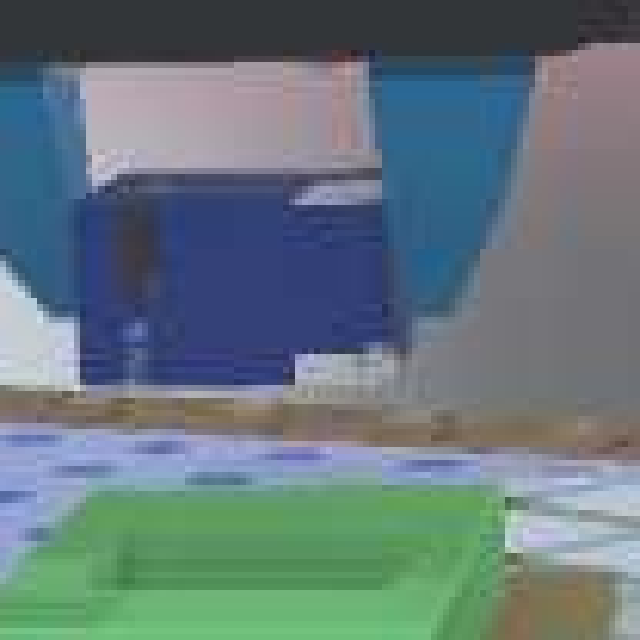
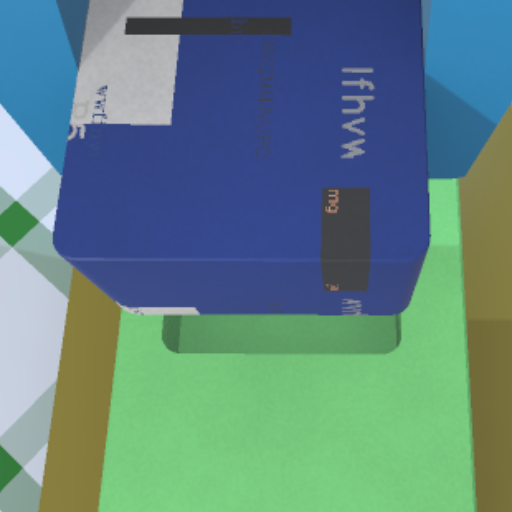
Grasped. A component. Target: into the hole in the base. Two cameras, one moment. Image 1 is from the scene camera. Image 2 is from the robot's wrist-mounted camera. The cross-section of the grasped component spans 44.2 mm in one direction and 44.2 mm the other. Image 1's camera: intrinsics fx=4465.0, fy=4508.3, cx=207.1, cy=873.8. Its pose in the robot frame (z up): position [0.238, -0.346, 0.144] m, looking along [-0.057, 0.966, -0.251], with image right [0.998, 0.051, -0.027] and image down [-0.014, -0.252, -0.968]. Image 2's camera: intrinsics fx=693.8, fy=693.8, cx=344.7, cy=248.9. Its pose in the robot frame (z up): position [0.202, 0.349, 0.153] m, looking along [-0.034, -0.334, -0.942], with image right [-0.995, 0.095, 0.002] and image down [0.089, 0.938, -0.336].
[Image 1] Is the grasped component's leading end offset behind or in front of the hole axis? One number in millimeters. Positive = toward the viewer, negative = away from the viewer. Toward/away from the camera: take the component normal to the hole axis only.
0
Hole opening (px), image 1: (255,559)
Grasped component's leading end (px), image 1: (251,364)
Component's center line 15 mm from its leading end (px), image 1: (249,260)
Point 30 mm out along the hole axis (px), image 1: (250,353)
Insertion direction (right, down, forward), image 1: [0.03, 0.97, 0.25]
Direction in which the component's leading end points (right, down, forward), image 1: [0.03, 0.97, 0.25]
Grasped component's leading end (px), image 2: (270,181)
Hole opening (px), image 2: (285,240)
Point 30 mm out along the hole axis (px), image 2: (269,174)
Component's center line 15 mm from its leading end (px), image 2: (259,135)
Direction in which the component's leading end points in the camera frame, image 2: [0.00, 0.34, 0.94]
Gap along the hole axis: 28 mm
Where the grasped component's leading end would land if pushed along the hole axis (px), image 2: (284,242)
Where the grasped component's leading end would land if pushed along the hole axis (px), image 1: (256,558)
